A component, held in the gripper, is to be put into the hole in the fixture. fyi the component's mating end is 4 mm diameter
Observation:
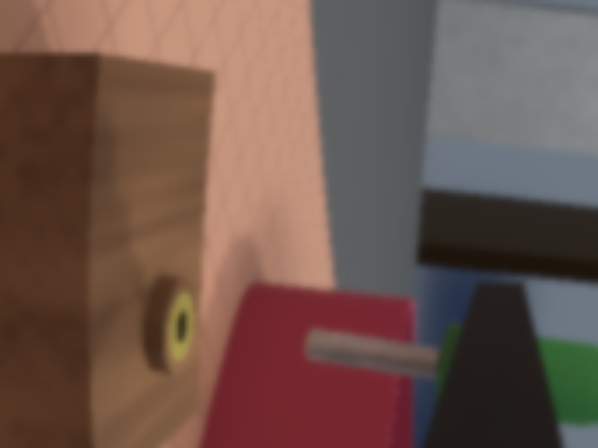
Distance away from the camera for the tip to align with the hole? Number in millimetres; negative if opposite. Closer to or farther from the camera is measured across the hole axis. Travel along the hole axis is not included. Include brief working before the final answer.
Tip at (308, 344), hole at (181, 326)
Gap along the axis ≈ 17.5 mm
Pushed straight in, it lands at (183, 329)
Its miss has a component of 2.1 px away from the camera
Scale that way ≈ 2.43 px/mm
Offset = 2.1 / 2.43 = 0.9 mm
Final answer: -0.9

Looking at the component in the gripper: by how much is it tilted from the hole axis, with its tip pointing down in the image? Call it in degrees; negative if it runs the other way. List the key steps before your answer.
Tip at (308, 344)
30 mm back along its center line: (535, 378)
If it were straight, that would be at (536, 368)
The difference has a component of 9.5 px down in the image
At about 7.76 px/mm, that's 9.5 / 7.76 = 1.2 mm
Its back end leans asin(1.2 / 30) = 2° that way, so its tip points up in the image
Final answer: -2

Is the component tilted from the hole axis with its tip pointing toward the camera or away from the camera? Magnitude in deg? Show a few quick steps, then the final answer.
If it were straight, the component would be seen about 79° from end-on
It's seen about 75° from end-on
Its back end leans 79 - 75 = 4° toward the camera, so its tip points away from the camera
Final answer: 4 deg away

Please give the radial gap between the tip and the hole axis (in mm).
0.9
